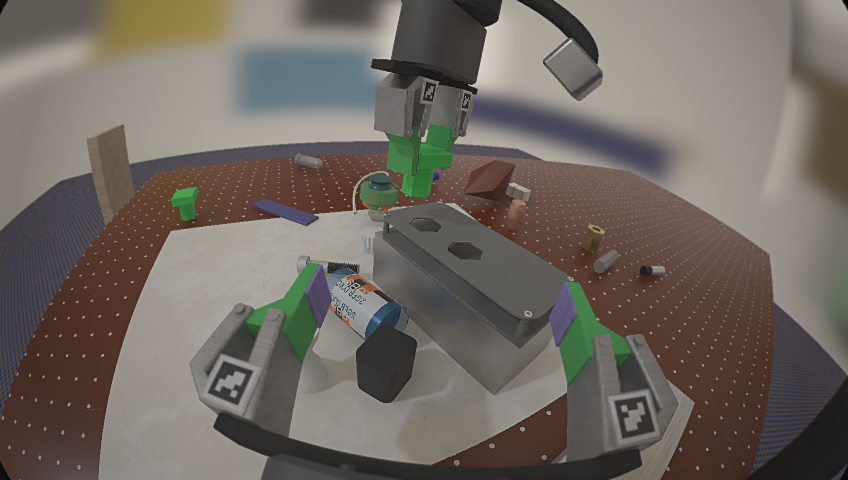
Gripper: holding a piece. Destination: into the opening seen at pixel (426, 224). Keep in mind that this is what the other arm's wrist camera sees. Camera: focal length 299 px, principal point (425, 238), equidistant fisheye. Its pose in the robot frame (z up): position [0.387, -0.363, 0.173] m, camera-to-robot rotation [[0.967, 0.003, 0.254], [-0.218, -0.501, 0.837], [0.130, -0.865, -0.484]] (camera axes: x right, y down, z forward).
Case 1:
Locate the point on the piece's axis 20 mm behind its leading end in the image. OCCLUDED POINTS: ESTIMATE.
(419, 169)
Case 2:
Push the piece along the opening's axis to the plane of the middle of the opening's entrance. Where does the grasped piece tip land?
(413, 216)
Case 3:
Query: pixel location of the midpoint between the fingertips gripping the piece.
(418, 168)
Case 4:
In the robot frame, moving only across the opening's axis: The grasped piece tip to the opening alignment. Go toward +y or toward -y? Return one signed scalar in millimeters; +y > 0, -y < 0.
-14
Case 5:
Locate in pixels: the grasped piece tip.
(415, 193)
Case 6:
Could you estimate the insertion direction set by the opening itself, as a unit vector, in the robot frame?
[0.00, 0.00, -1.00]
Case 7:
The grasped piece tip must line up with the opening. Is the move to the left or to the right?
right
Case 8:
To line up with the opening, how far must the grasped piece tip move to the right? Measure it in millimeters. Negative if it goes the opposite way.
11
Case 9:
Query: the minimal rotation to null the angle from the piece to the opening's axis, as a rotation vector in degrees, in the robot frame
[1, -2, 0]
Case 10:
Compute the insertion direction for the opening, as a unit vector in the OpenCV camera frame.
[-0.13, 0.87, 0.48]
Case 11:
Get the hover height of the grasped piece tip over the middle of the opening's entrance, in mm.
20
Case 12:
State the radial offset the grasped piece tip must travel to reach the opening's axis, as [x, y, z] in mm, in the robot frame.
[8.0, -13.8, 0.0]
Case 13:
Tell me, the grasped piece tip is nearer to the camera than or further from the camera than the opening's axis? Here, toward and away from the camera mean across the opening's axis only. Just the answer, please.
further
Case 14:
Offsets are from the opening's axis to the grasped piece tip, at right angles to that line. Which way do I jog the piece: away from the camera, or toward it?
toward
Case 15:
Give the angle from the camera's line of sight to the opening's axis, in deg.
64
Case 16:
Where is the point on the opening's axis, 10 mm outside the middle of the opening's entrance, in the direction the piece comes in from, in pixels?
(427, 212)
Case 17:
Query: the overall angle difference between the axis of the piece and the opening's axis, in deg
2
